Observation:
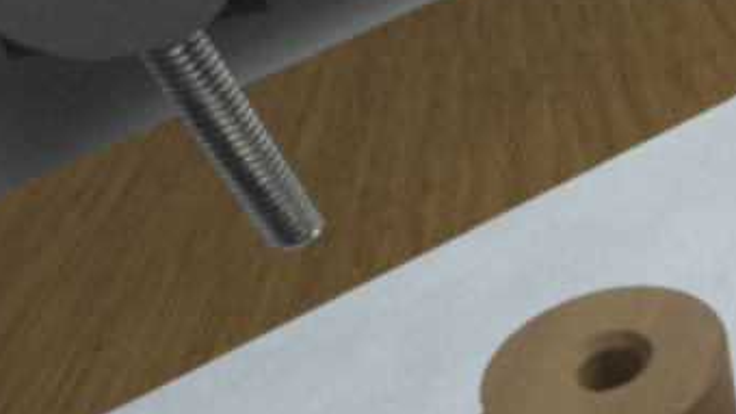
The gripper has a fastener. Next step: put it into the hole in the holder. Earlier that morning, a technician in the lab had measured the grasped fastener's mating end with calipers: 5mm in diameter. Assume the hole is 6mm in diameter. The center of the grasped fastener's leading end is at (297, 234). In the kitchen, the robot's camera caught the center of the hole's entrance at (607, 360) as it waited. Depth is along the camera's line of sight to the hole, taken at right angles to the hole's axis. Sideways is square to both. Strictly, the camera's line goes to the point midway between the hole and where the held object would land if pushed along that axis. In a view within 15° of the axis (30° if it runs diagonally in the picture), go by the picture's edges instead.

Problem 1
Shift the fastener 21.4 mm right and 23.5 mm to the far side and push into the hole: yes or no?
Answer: No. That move goes the wrong way. Tilt the fastener's back end 9 degrees right, pivoting on its tip. Shift the fastener 21.4 mm right and 23.5 mm to the near side. Then push it straight in.
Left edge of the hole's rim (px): (574, 372)
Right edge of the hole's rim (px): (639, 347)

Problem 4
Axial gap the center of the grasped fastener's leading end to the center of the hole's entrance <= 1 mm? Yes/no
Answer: No
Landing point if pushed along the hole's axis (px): (324, 304)
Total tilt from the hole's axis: 9 degrees
